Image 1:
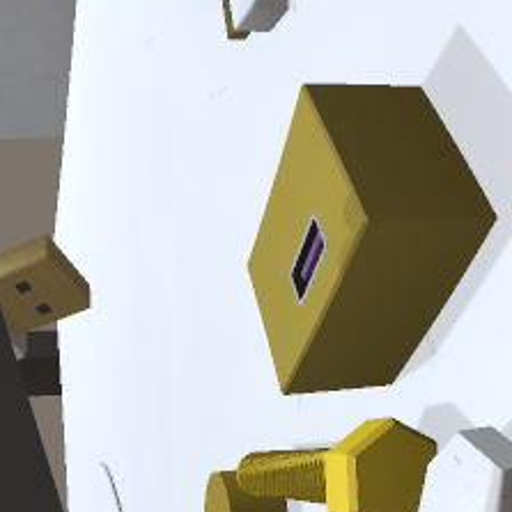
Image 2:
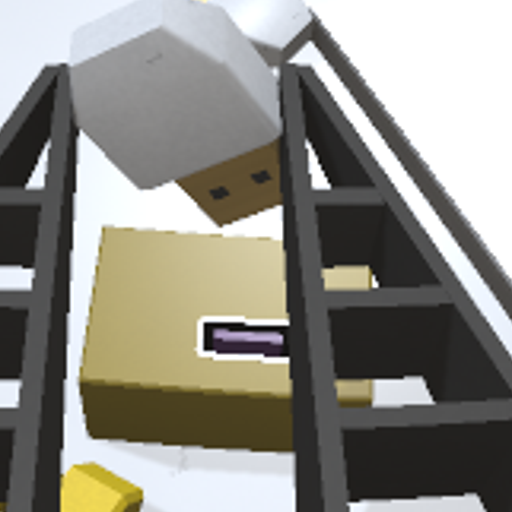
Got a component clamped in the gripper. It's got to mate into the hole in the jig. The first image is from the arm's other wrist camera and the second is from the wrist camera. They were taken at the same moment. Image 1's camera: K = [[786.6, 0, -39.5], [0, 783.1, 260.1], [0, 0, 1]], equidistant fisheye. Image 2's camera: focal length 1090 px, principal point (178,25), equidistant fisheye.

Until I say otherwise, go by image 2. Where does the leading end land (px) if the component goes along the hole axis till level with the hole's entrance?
(248,339)

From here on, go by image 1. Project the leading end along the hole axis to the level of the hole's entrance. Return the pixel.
(307,260)

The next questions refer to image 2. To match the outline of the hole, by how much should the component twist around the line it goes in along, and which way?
Clockwise, 5°.

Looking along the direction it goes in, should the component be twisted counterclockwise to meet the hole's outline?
No.

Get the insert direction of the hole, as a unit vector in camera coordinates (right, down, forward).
[0.00, 0.71, 0.71]

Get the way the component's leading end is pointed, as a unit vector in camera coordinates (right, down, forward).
[0.53, 0.65, 0.55]

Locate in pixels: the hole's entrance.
(248,339)

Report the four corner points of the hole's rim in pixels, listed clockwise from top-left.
(204,320), (294,326), (293,358), (201,352)

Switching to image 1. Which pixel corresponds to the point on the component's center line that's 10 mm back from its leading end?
(7,296)

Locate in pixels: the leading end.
(70,271)

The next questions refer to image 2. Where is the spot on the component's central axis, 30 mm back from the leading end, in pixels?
(116,29)

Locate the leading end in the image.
(264,197)

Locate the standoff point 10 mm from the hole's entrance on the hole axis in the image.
(252,303)

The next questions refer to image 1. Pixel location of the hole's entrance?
(307,260)

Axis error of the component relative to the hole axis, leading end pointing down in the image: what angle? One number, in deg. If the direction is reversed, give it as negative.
-19

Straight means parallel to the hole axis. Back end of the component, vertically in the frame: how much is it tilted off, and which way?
19°, down
